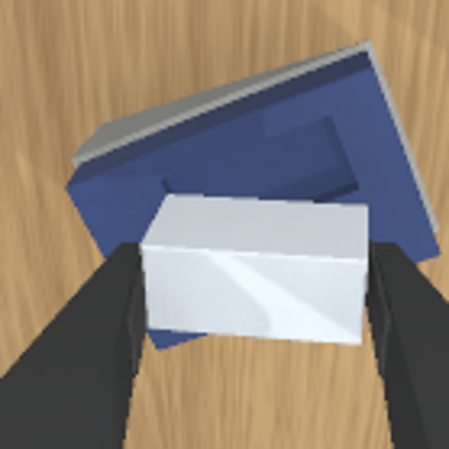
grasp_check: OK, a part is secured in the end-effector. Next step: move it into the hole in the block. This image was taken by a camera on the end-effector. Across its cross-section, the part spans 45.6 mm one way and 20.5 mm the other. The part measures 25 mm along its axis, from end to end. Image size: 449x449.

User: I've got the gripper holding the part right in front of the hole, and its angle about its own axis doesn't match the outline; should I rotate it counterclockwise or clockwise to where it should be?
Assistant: Rotate it 23° counterclockwise.
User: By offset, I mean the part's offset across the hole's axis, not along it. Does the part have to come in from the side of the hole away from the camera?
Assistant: Yes
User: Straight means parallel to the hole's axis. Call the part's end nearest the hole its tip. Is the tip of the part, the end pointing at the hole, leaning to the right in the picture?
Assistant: Yes
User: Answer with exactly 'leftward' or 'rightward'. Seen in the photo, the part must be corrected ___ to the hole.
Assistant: leftward
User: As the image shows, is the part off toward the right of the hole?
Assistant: Yes
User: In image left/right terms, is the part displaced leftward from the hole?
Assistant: No
